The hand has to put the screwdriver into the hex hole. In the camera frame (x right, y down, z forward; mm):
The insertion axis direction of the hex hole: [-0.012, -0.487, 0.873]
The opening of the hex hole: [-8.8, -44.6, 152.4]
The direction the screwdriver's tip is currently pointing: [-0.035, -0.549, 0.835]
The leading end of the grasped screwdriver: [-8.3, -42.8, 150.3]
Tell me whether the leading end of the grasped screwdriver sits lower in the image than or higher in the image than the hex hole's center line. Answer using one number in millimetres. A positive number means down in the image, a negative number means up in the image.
0.5
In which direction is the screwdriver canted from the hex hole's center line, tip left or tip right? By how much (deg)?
left, 1°
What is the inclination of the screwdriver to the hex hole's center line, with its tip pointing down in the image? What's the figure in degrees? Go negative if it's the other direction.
-4
